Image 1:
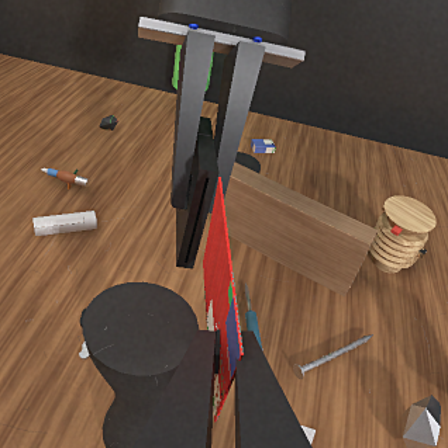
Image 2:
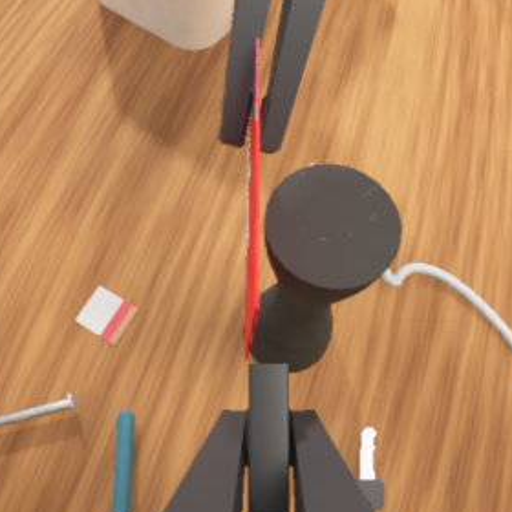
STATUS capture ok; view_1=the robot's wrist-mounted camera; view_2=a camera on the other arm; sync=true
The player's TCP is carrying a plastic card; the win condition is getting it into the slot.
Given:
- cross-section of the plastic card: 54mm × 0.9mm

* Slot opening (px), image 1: [196, 223]
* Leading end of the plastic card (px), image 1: [211, 223]
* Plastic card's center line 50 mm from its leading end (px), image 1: [218, 310]
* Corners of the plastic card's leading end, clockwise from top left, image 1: [218, 179], [220, 179], [204, 260], [203, 260]
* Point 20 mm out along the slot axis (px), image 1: [197, 250]
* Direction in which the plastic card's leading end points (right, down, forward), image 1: [-0.09, -0.48, 0.87]
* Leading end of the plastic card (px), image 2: [250, 339]
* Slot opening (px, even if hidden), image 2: [268, 379]
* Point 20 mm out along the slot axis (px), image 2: [268, 312]
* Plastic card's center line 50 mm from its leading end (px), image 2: [252, 182]
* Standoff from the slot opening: 10.1 mm
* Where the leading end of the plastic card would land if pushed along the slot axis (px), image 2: [250, 375]
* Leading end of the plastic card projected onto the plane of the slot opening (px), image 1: [209, 210]

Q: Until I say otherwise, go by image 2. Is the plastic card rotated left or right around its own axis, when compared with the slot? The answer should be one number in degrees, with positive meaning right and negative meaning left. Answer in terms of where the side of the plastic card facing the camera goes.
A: +5

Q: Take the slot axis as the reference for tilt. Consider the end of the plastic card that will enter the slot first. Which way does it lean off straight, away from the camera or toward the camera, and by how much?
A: Toward the camera, 4°

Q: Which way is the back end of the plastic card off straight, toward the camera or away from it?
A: Away from the camera, by 4°.

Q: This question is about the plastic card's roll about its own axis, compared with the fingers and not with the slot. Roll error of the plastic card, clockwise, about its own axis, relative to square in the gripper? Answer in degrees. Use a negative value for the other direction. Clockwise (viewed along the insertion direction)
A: +9

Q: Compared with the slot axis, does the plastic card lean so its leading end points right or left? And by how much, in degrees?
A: 0°

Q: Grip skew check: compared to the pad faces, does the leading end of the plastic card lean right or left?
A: Right

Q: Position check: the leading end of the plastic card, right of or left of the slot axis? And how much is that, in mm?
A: Left, 5.0 mm

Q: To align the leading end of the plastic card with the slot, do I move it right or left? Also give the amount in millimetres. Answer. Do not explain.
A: Right, 5.0 mm

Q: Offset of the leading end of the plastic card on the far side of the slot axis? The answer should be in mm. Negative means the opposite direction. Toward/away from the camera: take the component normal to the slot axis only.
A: -9.1

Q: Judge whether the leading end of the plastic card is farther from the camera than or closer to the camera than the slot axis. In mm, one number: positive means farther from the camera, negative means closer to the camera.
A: -9.1
